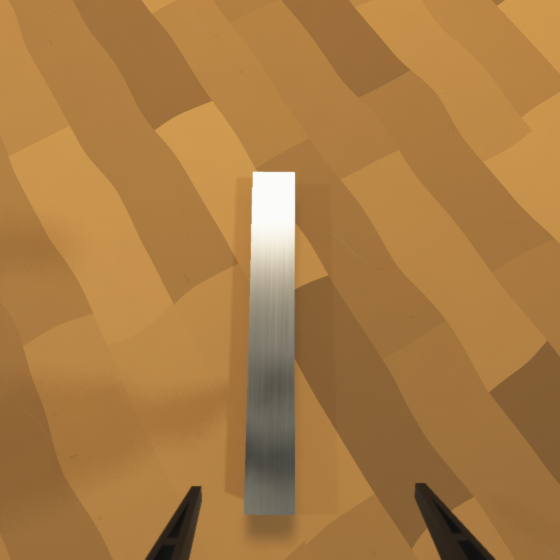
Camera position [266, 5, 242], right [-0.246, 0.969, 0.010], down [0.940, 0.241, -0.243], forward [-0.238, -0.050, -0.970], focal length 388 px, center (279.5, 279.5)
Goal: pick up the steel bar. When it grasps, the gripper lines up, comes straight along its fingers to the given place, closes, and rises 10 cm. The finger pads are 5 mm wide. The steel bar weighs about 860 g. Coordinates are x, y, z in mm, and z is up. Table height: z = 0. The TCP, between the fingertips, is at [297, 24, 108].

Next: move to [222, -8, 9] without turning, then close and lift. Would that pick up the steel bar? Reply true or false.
true
